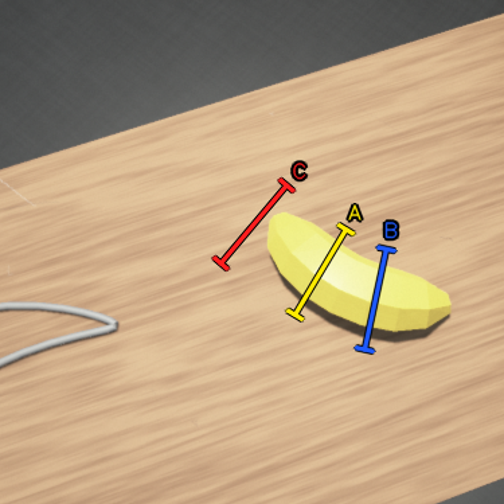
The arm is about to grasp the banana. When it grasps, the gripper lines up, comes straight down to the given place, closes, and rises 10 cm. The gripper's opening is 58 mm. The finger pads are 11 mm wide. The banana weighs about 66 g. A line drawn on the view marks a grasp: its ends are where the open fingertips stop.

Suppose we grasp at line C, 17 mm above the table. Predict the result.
The fingers miss it, and close on air.
